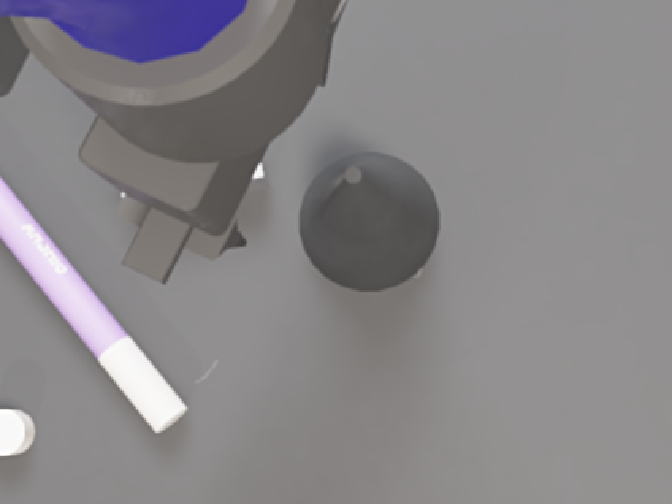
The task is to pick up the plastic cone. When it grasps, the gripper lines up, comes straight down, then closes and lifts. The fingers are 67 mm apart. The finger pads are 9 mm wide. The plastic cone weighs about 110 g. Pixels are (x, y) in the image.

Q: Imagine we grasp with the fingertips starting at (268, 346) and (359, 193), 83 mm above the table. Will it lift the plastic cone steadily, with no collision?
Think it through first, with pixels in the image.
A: Way in: a finger hits the plastic cone at (349, 174).
Answer: No
